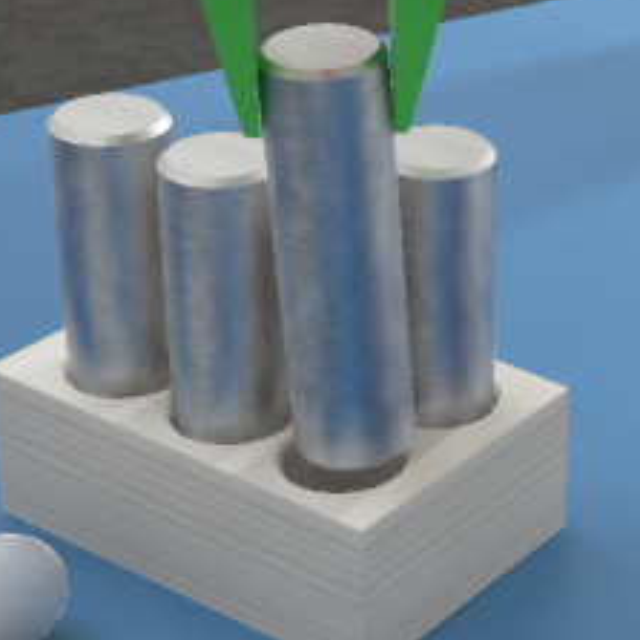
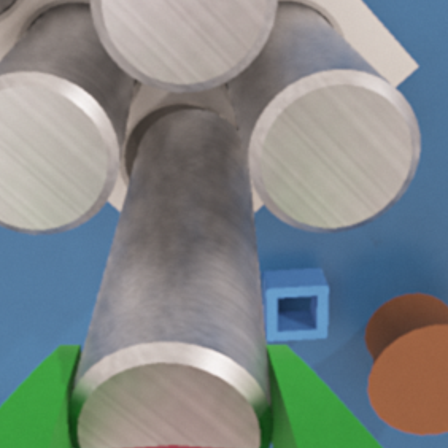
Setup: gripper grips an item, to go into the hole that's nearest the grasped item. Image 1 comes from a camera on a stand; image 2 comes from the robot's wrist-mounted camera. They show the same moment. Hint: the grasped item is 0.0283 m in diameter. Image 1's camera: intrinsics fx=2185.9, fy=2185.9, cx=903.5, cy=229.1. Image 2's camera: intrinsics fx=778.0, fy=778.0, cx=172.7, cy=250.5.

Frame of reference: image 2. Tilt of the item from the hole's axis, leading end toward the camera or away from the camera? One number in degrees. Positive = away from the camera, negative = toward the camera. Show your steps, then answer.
If it were straight, the item would be seen about 20° from end-on
It's seen about 21° from end-on
Its rear end leans 21 - 20 = 1° away from the camera, so its leading end points toward the camera
Answer: -1
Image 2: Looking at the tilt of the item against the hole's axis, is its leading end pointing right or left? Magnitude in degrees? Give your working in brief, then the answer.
Leading end at (192, 161)
50 mm back along its center line: (184, 252)
If it were straight, that would be at (198, 247)
The difference has a component of 14.1 px left
At about 5.12 px/mm, that's 14.1 / 5.12 = 2.8 mm
Its rear end leans asin(2.8 / 50) = 3° that way, so its leading end points right
Answer: Right, 3°
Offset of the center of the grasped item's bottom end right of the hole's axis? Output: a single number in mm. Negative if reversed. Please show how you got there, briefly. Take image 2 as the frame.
Leading end at (192, 161), hole at (180, 161)
Gap along the axis ≈ 3.2 mm
Pushed straight in, it lands at (192, 157)
Its miss has a component of 12.0 px right
Scale that way ≈ 3.89 px/mm
Offset = 12.0 / 3.89 = 3.1 mm
Answer: 3.1
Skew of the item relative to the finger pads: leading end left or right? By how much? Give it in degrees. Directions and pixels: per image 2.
Right, 3°
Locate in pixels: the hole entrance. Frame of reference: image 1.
(343, 456)
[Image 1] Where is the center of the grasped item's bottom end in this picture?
(355, 441)
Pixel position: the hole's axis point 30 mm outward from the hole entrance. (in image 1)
(340, 348)
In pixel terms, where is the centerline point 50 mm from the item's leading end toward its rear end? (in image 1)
(339, 261)
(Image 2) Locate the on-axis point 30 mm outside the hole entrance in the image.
(181, 206)
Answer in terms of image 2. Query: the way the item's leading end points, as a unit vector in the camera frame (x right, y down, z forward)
[0.05, -0.46, 0.89]
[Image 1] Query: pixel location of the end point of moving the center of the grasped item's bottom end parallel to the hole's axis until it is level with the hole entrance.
(355, 452)
